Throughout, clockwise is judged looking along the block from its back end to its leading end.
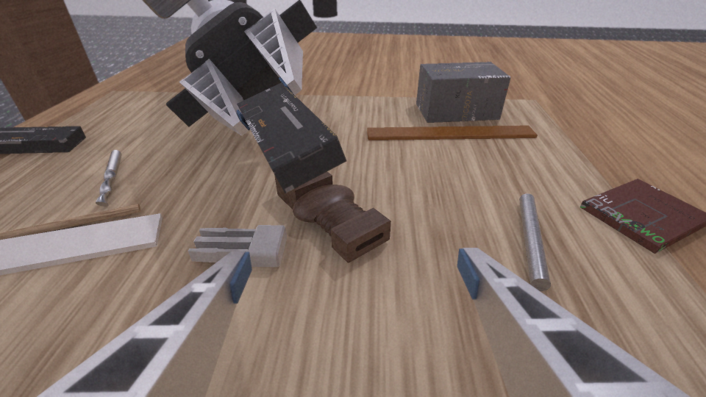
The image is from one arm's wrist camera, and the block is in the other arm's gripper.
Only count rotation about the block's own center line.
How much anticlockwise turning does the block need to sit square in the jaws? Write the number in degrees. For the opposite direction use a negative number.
-13
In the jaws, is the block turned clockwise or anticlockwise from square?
Anticlockwise
